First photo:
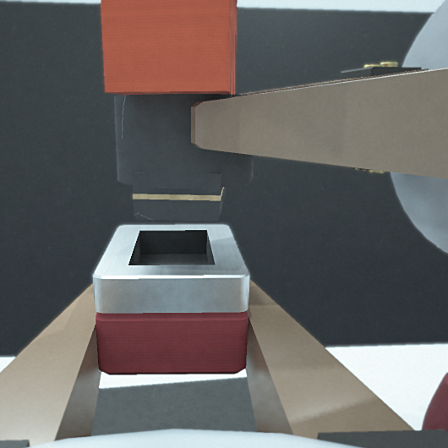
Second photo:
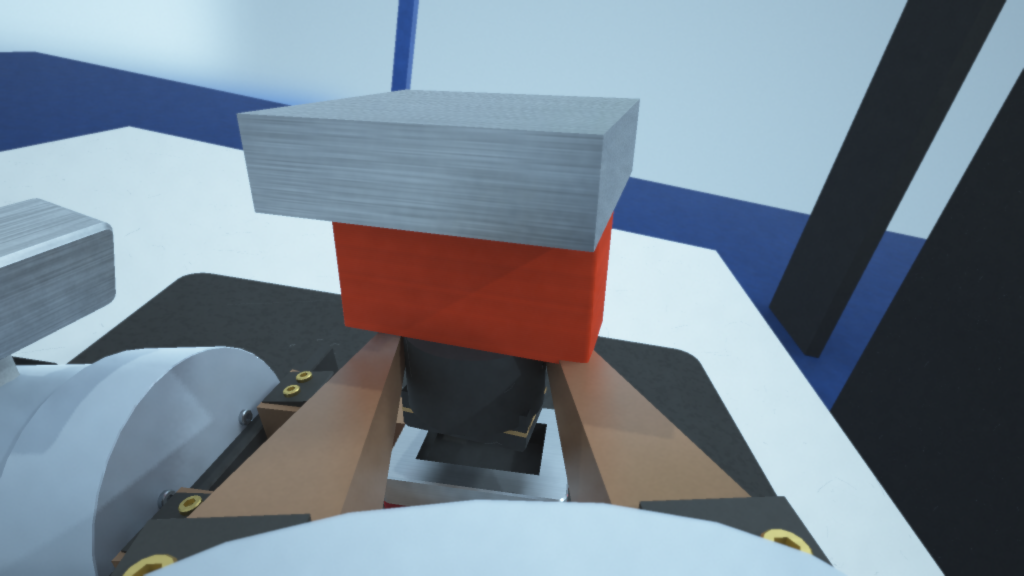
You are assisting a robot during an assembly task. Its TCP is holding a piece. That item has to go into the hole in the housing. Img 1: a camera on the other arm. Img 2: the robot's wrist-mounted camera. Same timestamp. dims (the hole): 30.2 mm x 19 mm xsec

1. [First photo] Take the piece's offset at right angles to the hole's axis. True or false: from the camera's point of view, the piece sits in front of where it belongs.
True

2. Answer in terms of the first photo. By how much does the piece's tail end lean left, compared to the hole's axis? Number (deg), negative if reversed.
0

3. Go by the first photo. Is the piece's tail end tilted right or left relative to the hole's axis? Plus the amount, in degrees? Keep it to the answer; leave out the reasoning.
0°

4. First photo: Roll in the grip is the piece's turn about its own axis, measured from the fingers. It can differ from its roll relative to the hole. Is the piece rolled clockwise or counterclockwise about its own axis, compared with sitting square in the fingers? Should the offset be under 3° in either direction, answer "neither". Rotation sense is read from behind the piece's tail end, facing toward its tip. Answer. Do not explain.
Clockwise

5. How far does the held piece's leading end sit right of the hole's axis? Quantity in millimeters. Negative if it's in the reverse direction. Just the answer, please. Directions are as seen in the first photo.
3.1

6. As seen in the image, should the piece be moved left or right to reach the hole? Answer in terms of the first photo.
Left

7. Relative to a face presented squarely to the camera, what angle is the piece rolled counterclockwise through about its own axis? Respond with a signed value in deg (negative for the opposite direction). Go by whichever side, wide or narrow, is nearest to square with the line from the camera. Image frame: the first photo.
-7

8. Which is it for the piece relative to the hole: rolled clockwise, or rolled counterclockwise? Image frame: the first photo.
Clockwise

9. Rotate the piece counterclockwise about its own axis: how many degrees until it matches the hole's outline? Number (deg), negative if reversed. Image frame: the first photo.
8
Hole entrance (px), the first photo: (172, 245)
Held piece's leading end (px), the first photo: (185, 207)
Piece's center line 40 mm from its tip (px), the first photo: (184, 26)
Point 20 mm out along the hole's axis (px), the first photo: (171, 164)
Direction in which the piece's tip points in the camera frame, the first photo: [0.00, 0.96, 0.28]
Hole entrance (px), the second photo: (484, 440)
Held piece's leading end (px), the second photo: (476, 415)
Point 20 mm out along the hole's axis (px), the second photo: (483, 374)
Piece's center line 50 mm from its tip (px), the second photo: (474, 215)
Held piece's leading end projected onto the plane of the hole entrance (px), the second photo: (477, 448)
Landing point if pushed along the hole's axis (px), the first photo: (185, 246)

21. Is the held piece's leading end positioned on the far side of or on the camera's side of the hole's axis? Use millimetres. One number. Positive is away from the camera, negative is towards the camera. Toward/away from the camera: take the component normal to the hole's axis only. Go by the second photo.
-2.8
